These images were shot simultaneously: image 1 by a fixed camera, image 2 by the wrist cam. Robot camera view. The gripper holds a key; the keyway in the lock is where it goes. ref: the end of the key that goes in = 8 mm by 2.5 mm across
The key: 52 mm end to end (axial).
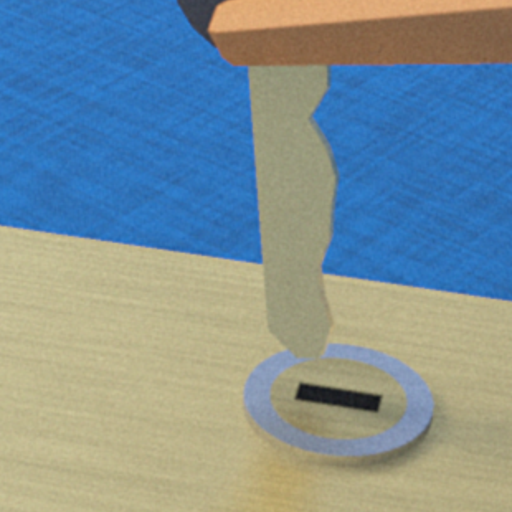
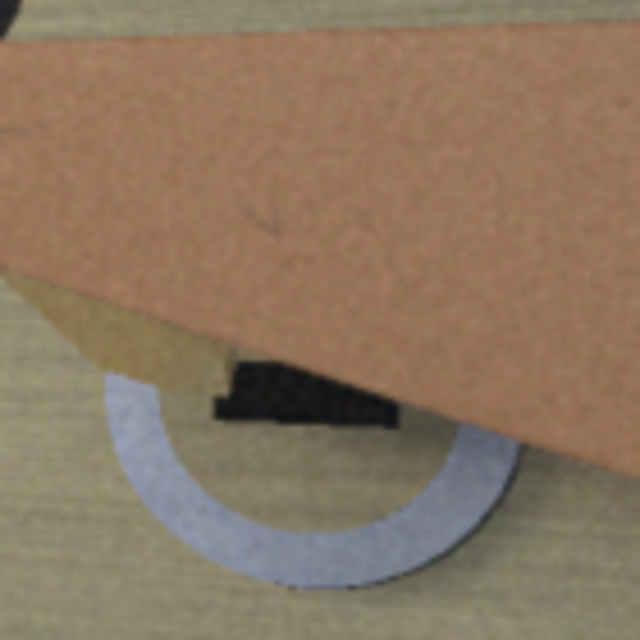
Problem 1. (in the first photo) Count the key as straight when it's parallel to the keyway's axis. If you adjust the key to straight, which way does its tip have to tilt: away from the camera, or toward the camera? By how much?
Away from the camera, 23 degrees
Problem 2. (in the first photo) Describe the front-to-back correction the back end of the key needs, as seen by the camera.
Leaning toward the camera
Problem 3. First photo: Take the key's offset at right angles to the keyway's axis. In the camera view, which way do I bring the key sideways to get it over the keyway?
To the right
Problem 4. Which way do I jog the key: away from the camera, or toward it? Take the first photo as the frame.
toward
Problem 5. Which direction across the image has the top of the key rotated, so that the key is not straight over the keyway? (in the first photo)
Left
